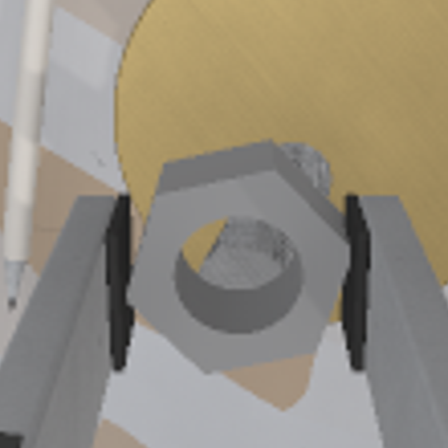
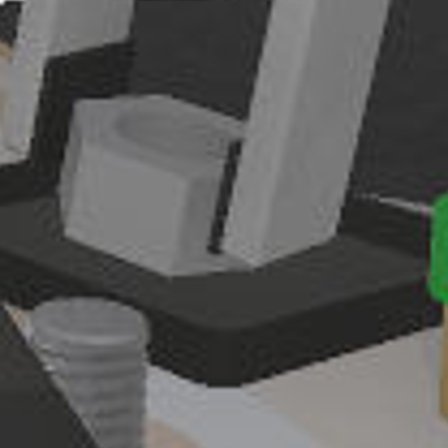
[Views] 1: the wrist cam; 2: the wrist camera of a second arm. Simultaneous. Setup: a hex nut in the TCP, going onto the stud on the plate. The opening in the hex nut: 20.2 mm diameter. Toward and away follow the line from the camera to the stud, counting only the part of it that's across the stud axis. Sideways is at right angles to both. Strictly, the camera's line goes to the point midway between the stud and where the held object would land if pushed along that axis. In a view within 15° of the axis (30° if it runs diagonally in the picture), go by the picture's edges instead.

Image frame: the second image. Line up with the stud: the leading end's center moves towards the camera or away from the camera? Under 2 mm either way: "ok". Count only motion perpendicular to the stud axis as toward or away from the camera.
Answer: Towards
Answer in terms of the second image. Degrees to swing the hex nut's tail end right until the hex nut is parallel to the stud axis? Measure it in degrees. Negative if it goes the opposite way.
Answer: -8
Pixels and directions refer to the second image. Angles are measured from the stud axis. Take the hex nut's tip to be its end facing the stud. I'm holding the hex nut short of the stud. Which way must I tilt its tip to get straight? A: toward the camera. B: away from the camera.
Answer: A
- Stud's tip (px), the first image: (243, 292)
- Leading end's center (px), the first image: (238, 237)
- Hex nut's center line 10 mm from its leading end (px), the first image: (238, 259)
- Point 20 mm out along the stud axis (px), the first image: (222, 340)
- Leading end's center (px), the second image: (156, 228)
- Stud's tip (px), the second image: (89, 316)
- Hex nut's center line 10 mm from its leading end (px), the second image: (167, 174)
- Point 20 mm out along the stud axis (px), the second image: (93, 198)
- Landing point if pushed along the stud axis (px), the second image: (154, 296)
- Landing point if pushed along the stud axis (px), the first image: (250, 213)
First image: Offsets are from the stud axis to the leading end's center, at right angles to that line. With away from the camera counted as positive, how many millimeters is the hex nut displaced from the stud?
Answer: -15.3 mm
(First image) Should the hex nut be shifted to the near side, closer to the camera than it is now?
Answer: No
